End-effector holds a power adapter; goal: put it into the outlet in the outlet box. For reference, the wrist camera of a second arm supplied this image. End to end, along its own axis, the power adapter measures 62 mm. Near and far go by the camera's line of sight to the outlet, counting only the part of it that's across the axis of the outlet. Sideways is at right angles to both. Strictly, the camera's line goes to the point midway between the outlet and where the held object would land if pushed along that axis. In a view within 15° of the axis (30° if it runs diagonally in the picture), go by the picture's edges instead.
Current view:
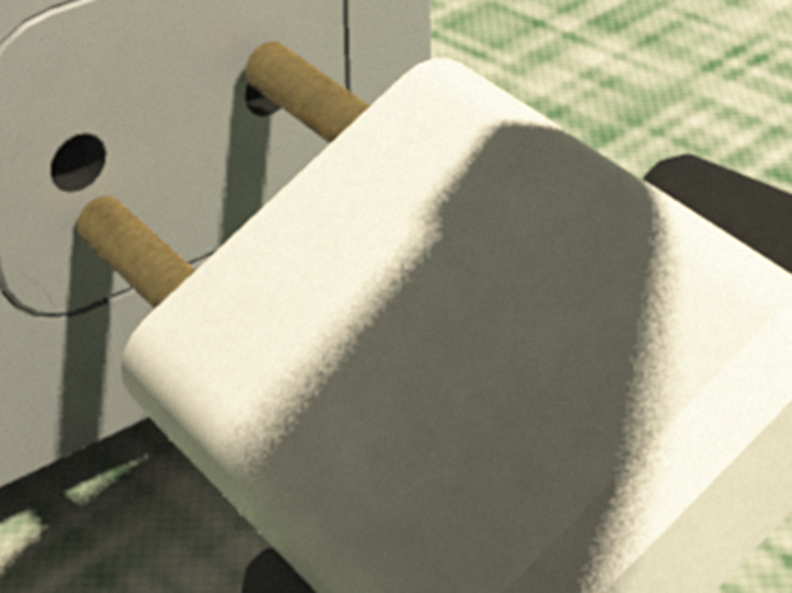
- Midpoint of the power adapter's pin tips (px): (181, 139)
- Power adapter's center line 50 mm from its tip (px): (565, 455)
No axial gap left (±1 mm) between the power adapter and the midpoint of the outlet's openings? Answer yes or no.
Yes
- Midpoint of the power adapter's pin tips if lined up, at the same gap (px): (181, 127)
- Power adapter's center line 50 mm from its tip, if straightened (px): (596, 441)
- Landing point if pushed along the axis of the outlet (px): (177, 135)
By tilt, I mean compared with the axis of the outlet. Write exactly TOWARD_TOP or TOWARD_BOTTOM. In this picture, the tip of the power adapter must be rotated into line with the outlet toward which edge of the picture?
TOWARD_BOTTOM
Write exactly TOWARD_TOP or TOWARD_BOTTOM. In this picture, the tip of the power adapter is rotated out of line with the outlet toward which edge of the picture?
TOWARD_TOP
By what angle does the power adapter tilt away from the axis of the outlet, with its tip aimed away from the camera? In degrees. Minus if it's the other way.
2
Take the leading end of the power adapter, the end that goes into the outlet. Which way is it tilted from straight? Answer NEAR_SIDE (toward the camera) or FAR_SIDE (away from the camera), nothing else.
FAR_SIDE
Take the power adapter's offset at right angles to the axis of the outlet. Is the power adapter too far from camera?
Yes
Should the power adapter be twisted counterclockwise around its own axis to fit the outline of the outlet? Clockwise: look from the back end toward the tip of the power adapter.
No
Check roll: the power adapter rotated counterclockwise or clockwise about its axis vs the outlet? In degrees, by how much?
Counterclockwise, 28°
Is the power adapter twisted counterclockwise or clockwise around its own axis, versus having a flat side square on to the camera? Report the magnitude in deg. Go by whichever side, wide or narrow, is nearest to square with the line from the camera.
Clockwise, 10°
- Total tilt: 3°
